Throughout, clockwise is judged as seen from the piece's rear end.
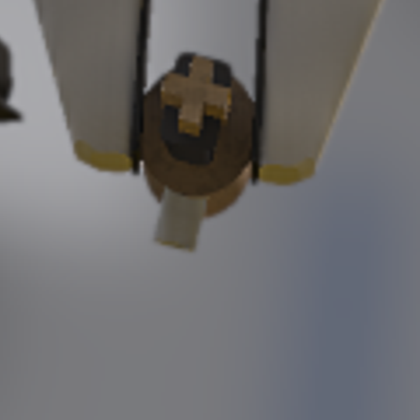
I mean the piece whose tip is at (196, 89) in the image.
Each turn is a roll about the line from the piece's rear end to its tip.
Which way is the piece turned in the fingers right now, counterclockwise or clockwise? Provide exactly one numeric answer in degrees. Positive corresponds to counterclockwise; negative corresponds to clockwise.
+10

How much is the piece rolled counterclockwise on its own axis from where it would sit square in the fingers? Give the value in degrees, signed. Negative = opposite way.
+10
